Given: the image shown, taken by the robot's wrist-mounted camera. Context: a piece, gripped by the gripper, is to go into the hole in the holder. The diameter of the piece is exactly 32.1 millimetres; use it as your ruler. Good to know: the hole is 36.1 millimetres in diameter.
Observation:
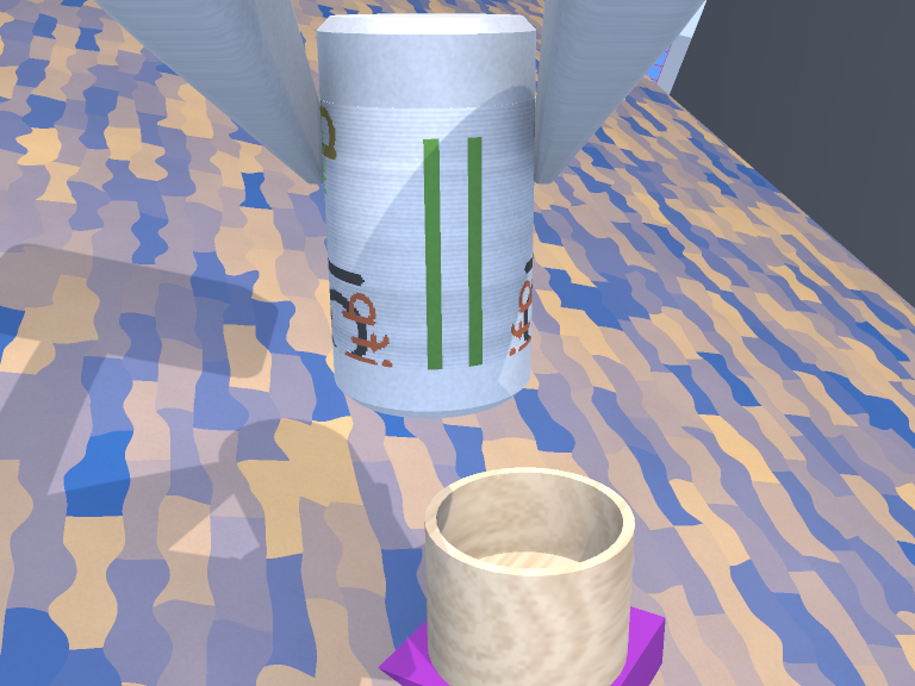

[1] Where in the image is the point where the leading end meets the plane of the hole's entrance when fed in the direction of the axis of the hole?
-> [436, 567]
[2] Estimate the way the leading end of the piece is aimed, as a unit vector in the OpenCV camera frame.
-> [0.00, 0.95, 0.32]
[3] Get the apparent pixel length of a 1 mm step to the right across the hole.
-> 5.2
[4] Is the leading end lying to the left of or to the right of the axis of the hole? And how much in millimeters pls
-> 17.1 mm left
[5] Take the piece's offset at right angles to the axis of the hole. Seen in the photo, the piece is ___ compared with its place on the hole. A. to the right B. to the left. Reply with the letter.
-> B
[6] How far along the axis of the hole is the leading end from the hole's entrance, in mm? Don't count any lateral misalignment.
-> 35.3 mm
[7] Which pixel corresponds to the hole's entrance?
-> [529, 516]
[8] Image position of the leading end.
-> [433, 384]
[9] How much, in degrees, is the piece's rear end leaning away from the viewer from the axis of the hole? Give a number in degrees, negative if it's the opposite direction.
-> 1
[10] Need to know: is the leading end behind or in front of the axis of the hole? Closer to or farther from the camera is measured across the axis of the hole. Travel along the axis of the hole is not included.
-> in front
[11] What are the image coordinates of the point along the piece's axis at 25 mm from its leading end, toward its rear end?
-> [430, 236]
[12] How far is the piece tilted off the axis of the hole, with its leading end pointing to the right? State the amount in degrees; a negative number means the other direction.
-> 0
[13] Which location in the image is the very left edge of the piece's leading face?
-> [348, 384]
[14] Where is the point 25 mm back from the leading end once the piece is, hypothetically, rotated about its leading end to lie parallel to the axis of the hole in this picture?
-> [430, 236]
